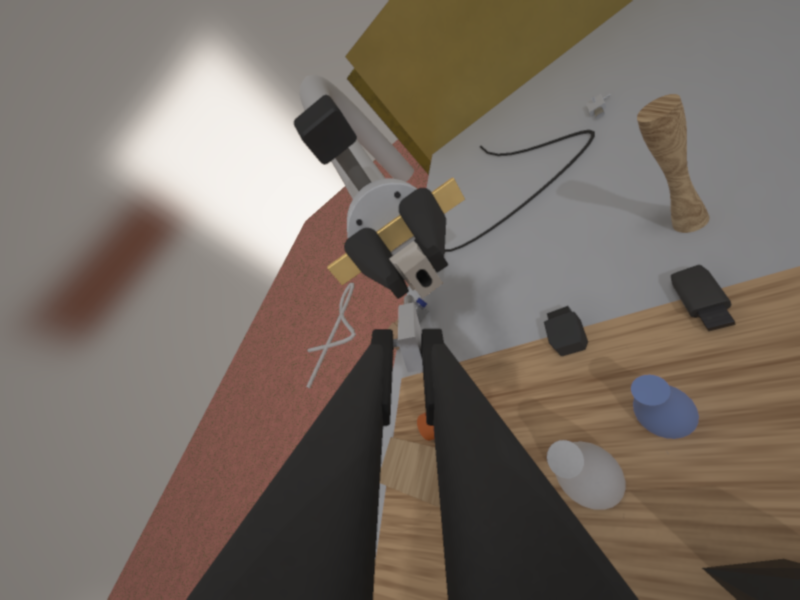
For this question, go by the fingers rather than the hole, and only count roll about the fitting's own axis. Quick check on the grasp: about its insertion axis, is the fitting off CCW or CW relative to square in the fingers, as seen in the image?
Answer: CCW

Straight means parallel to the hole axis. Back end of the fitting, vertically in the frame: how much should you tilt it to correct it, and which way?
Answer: 7°, up

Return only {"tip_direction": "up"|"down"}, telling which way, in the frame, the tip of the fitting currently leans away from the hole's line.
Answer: {"tip_direction": "up"}

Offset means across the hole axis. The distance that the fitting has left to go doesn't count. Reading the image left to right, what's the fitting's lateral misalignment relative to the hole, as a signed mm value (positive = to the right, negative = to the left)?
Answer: -10.3 mm

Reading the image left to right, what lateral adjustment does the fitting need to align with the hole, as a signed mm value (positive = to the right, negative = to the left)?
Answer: +10.3 mm

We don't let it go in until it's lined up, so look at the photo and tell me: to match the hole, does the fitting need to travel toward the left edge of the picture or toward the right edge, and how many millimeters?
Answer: Toward the right edge, 10.3 mm

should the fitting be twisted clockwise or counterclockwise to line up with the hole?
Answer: counterclockwise

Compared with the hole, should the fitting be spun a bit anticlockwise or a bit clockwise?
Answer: anticlockwise

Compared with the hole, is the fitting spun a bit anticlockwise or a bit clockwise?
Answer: clockwise

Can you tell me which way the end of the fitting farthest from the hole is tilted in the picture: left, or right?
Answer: Left

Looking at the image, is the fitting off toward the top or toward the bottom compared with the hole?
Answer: It's off toward the bottom of the image.

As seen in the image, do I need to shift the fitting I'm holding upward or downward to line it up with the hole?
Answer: upward
